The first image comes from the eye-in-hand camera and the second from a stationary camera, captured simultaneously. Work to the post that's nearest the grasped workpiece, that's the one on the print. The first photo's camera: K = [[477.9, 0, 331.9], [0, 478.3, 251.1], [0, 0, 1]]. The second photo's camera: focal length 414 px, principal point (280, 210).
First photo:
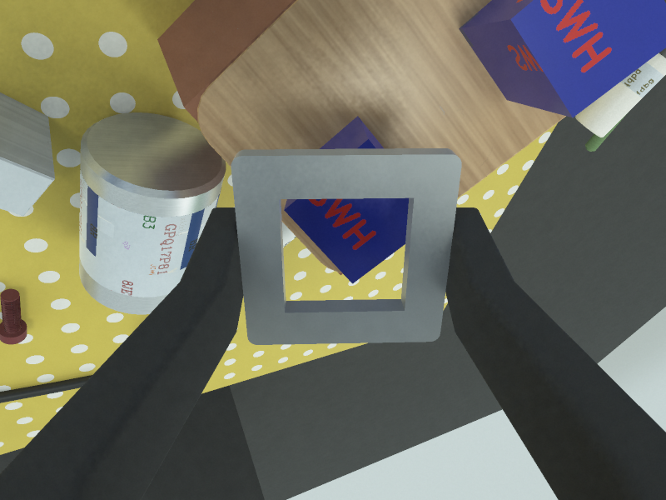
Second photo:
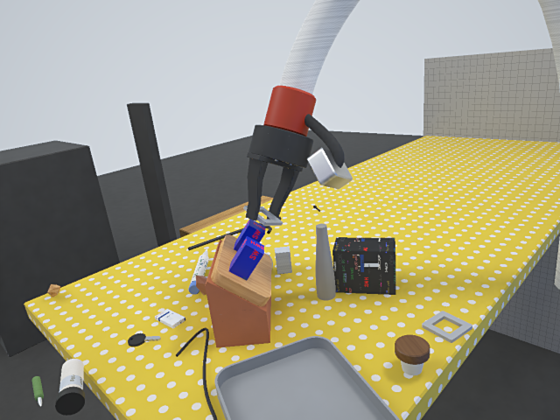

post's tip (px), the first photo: (360, 215)
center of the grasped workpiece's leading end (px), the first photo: (344, 248)
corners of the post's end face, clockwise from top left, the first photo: (283, 210), (368, 138), (435, 221), (352, 284)
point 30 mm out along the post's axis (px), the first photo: (370, 272)
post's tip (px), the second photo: (257, 226)
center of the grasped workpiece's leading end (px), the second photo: (262, 217)
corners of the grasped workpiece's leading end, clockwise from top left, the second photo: (242, 208), (261, 209), (282, 225), (264, 225)
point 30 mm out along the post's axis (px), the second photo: (269, 207)
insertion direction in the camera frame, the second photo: [-0.52, 0.81, 0.29]
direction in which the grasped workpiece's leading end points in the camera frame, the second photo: [-0.45, 0.85, 0.27]
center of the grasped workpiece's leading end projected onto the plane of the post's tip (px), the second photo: (257, 224)
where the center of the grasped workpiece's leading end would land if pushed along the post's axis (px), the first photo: (342, 227)

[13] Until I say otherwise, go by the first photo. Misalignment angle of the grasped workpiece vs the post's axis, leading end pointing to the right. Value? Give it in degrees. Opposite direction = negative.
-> -1

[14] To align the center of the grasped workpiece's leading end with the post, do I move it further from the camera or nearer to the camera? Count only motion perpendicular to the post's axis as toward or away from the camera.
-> nearer

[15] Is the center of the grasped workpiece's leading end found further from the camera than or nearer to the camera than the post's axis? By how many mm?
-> 2.2 mm further

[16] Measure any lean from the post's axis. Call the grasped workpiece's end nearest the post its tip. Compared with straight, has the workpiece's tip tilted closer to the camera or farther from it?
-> Closer to the camera.

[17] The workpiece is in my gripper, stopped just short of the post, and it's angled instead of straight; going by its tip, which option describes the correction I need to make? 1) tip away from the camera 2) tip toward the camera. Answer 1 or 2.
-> 1

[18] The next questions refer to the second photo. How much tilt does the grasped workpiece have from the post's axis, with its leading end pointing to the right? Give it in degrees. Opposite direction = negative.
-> 4

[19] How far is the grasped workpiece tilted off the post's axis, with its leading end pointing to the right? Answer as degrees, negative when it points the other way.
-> 4
